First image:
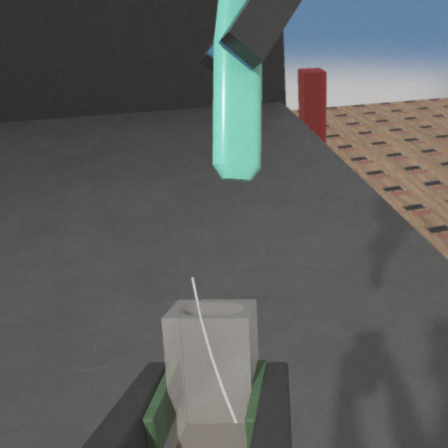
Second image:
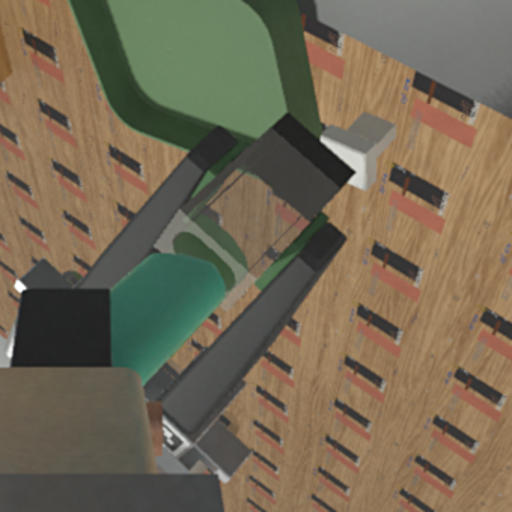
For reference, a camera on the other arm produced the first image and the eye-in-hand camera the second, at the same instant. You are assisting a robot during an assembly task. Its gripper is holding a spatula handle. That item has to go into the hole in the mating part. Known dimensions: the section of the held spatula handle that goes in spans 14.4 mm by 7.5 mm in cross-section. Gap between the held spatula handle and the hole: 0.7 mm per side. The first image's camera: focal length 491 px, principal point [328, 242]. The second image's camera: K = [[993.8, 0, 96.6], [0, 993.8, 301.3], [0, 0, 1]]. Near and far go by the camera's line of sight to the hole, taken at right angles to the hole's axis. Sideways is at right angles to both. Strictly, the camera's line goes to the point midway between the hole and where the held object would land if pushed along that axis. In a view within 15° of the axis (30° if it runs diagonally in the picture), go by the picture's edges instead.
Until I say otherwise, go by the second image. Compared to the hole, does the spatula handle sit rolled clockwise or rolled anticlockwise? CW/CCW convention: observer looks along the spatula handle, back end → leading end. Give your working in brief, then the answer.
Across its leading end, its midline runs from [170, 262] to [218, 276]
Matched to the hole, that would run from [174, 251] to [214, 287]
So it's rolled about 31° anticlockwise
Answer: anticlockwise

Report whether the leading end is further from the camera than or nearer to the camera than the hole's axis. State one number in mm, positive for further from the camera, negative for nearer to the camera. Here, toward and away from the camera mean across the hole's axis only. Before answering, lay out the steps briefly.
The second image: leading end at [194, 269], hole at [203, 261]
The first image: leading end at [237, 180], hole at [211, 308]
Let g be the gap along the axis, d the offset away from the second image's camera, and s the offset downward in the second image
s ≈ -0.2 mm
In the second image it looks 1.9 mm out along the axis: 0.75 g + 0.66 d = 1.9
In the first image it looks 36.8 mm out along the axis: 0.94 g - 0.32 d - 0.11 s = 36.8
Solving: g = 28.9 mm, d = -30.0 mm
Answer: -30.0

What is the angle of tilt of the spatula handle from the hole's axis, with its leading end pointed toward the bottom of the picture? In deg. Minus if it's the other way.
1

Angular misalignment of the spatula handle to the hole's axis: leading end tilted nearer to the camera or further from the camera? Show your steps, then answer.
Leading end at [194, 269]
20 mm back along its center line: [134, 326]
If it were straight, that would be at [121, 341]
The difference has a component of 17.6 px nearer to the camera
At about 3.95 px/mm, that's 17.6 / 3.95 = 4.5 mm
Its back end leans asin(4.5 / 20) = 13° that way, so its leading end points further from the camera
Answer: further
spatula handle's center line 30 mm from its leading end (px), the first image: [238, 78]
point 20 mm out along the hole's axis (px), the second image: [146, 317]
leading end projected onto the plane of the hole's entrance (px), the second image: [283, 182]
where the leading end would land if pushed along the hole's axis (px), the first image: [241, 274]

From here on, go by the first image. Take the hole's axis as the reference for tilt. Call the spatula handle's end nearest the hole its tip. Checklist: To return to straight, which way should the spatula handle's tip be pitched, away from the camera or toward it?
The tip should be pitched 13° away from the camera.

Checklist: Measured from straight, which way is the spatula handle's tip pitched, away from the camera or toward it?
The tip is pitched 13° toward the camera.
